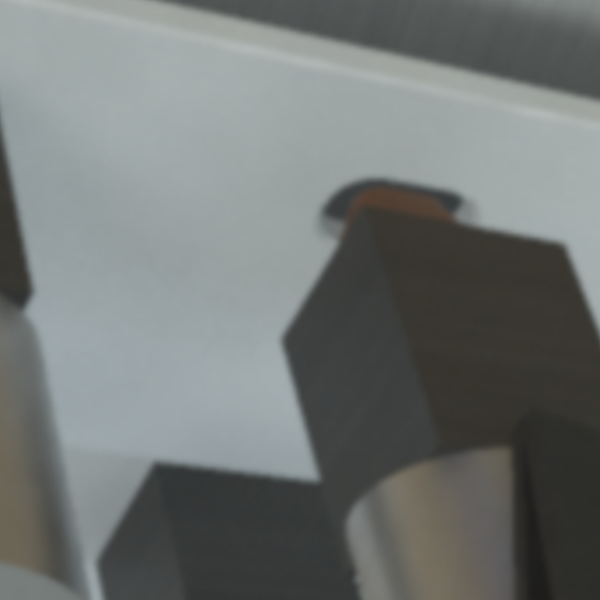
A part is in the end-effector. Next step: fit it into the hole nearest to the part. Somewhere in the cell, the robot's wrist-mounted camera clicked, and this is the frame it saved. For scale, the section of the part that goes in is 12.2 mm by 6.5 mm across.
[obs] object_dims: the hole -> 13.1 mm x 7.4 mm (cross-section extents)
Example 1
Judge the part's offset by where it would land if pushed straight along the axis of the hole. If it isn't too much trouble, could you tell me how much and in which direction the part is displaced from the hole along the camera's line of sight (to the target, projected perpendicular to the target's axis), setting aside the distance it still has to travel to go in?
7.1 mm toward the camera

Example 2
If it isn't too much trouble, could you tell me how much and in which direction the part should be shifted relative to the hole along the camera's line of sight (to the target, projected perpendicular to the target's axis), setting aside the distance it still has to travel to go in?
7.1 mm away from the camera
